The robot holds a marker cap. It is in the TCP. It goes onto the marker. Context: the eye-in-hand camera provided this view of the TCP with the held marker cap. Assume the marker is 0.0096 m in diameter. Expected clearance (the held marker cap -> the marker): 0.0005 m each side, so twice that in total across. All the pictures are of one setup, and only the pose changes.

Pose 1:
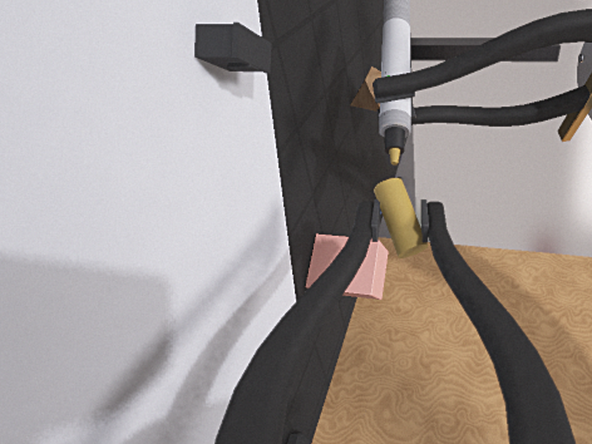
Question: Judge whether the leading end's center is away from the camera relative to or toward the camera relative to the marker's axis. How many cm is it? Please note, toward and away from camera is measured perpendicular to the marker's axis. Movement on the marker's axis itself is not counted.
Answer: 0.30 cm toward
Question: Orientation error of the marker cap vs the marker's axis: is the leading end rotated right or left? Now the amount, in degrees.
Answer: 20° left
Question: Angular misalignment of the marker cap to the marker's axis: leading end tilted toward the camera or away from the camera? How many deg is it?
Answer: 1° away
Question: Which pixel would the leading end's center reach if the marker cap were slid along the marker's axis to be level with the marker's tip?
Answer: (388, 160)

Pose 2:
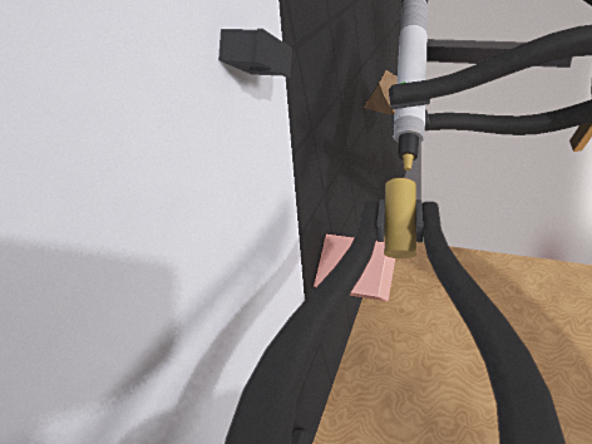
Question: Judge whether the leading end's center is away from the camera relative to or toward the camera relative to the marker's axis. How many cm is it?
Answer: 0.64 cm toward
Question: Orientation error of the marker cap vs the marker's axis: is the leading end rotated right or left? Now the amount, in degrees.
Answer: 2° left
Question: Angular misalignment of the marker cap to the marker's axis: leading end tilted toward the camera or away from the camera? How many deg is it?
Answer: 0°
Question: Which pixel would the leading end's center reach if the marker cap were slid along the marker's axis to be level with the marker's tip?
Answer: (401, 161)

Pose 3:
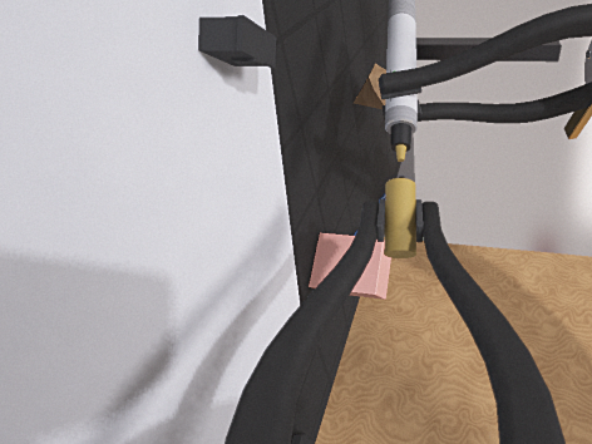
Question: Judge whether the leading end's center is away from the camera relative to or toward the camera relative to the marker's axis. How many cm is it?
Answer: 0.00 cm
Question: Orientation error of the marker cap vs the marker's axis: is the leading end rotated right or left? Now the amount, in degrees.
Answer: 0°
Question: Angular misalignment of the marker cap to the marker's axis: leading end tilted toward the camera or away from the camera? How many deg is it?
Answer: 0°
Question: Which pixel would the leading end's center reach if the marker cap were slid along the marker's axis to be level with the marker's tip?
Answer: (400, 160)

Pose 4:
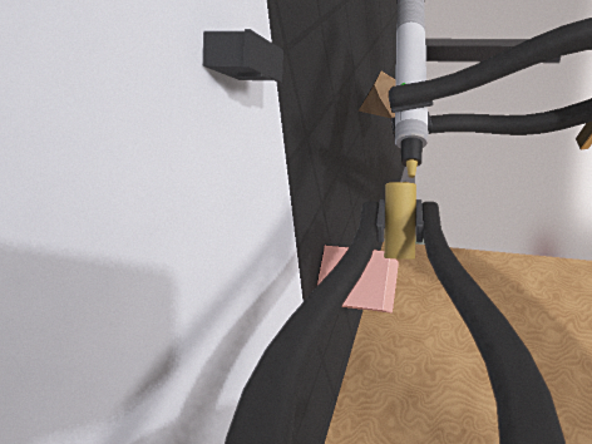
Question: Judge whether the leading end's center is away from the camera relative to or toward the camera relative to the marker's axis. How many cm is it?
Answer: 0.05 cm toward
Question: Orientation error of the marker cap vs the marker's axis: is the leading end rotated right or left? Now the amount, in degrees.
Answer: 1° right
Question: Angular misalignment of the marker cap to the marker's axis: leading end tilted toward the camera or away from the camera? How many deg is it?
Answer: 19° toward
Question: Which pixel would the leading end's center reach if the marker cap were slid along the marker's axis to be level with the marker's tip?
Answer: (401, 175)

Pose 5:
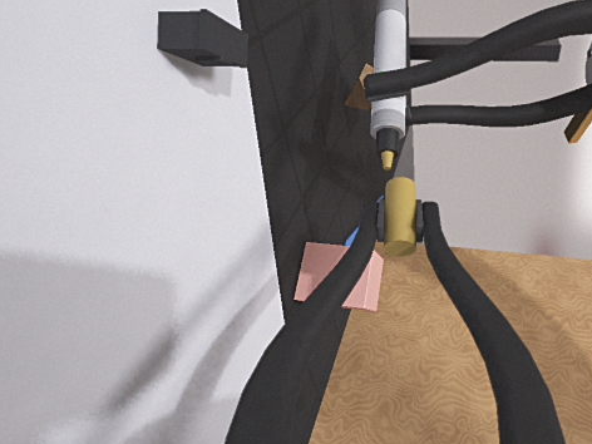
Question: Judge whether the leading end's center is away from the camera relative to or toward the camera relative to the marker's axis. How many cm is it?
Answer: 1.18 cm away
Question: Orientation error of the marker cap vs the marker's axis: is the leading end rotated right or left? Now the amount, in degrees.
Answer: 0°
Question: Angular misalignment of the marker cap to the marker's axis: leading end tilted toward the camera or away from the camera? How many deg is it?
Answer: 13° away
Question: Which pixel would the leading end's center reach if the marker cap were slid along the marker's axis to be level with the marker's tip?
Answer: (400, 181)
